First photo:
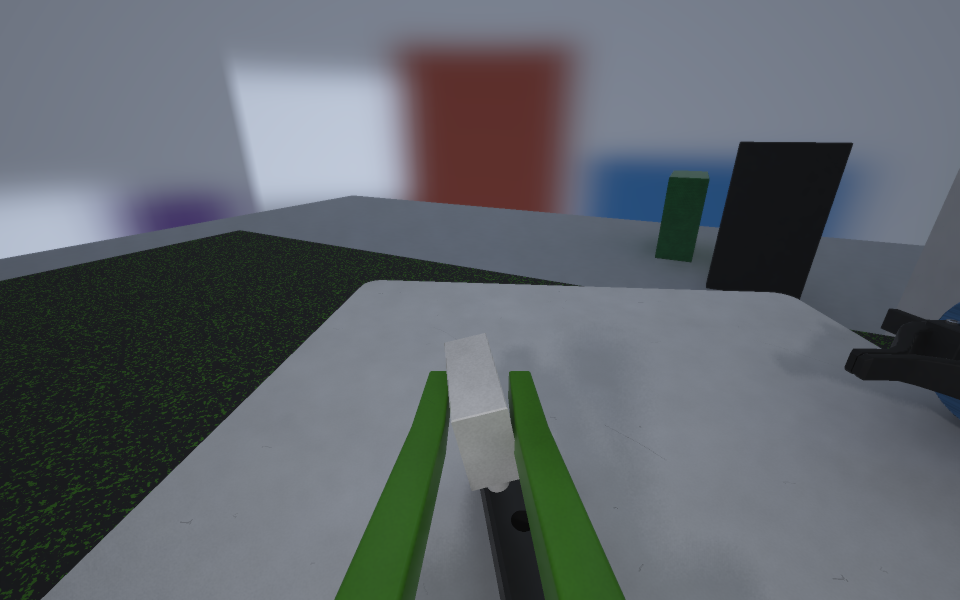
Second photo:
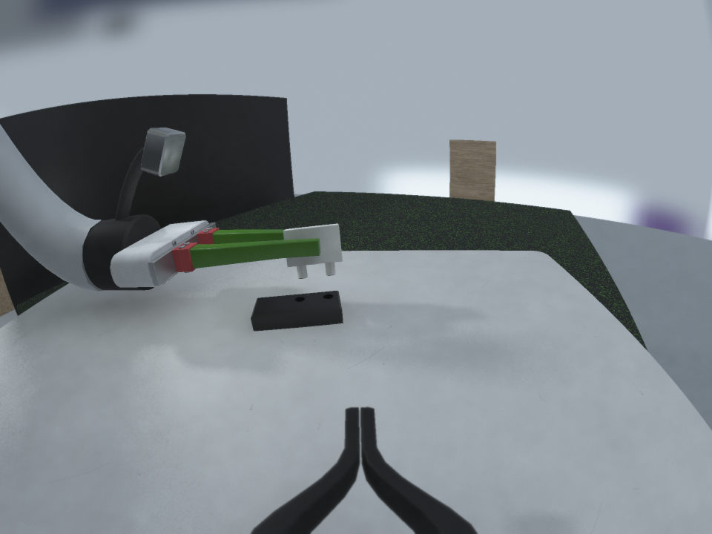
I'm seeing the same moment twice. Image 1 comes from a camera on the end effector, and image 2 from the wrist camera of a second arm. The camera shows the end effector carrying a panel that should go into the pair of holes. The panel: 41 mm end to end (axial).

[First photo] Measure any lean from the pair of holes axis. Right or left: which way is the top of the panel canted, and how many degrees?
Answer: Left, 11 degrees
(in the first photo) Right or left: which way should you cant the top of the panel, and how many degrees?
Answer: Right, 11 degrees
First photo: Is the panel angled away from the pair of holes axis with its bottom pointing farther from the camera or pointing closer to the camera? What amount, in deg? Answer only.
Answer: farther, 4°
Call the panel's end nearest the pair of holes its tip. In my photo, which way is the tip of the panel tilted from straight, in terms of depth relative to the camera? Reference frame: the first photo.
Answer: Away from the camera
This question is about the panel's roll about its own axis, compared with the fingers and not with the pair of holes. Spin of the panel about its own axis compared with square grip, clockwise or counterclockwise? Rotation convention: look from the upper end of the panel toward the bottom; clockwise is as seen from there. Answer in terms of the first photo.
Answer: counterclockwise
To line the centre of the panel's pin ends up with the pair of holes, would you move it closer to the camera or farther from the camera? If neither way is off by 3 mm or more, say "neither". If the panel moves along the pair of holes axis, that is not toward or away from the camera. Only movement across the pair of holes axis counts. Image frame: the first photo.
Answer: neither
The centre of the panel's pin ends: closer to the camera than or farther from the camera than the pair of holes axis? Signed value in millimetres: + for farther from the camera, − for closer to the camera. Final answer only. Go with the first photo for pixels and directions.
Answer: 2.1
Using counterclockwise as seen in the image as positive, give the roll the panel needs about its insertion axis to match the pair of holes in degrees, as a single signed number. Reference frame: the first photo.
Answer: 2
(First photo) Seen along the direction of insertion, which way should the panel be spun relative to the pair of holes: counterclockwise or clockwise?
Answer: It should be spun counterclockwise.
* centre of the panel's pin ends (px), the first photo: [493, 457]
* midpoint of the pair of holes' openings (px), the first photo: [515, 493]
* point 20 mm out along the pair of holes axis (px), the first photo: [517, 453]
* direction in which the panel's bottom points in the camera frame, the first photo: [0.19, 0.88, 0.43]
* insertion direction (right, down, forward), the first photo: [0.00, 0.92, 0.39]
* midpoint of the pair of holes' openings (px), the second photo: [314, 297]
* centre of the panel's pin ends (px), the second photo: [316, 276]
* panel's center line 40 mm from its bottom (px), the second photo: [311, 228]
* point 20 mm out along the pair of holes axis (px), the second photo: [311, 275]
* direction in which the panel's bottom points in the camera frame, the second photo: [0.09, 0.98, 0.18]
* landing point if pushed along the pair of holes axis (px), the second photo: [318, 293]
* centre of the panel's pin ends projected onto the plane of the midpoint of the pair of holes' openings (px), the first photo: [492, 487]
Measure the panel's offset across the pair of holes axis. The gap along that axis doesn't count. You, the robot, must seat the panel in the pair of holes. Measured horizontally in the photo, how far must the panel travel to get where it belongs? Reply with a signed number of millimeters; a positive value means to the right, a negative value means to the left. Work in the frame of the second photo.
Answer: -4.4 mm
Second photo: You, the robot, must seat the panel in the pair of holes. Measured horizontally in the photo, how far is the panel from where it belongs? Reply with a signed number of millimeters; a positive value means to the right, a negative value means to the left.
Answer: +4.4 mm
